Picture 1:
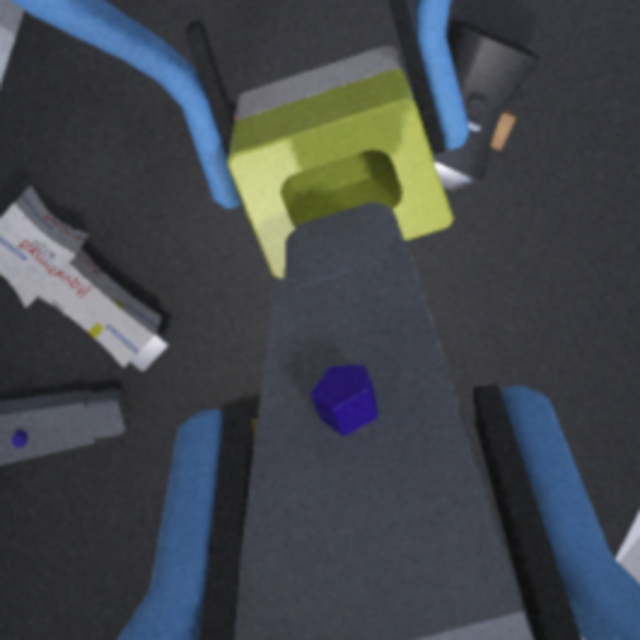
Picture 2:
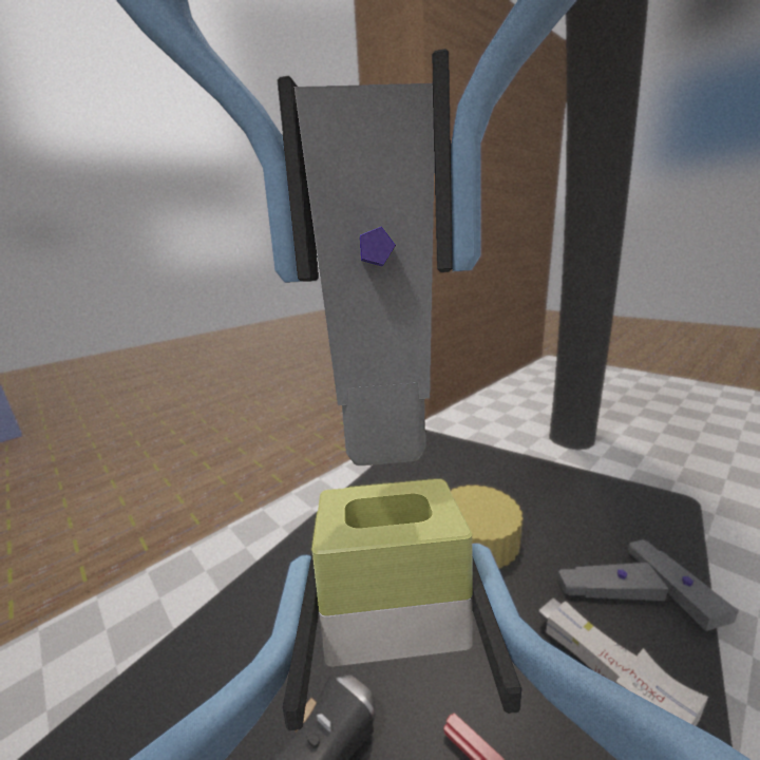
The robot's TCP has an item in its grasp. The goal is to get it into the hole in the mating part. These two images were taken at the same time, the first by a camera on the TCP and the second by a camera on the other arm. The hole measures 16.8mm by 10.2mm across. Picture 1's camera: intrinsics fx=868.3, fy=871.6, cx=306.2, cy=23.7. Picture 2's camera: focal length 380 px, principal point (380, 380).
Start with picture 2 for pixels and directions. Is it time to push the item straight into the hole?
Yes. It's lined up and straight, so push it straight in.

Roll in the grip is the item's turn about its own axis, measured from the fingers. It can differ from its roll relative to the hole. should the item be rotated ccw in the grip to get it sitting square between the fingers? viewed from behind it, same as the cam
no

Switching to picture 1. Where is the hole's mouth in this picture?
(341, 192)

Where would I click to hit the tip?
(344, 235)

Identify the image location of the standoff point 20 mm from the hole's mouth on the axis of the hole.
(350, 272)

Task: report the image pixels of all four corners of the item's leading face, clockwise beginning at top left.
(290, 227), (381, 198), (397, 243), (307, 271)

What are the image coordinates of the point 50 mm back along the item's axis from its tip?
(381, 583)

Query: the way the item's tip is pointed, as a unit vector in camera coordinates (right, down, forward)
[-0.01, -0.29, 0.96]

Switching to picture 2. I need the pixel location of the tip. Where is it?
(385, 455)

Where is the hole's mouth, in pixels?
(387, 509)

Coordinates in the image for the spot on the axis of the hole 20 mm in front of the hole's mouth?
(381, 412)

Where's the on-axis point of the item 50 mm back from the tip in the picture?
(368, 164)

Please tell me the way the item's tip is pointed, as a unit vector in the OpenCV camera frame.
[0.06, 0.97, 0.23]

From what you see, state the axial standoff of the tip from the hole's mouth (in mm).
11.4 mm

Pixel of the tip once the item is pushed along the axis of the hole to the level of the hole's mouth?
(388, 509)

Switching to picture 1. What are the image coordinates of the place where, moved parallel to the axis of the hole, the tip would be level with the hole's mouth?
(339, 193)

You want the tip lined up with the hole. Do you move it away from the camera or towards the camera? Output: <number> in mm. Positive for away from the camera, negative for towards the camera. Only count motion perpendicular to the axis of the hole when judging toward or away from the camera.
-0.1
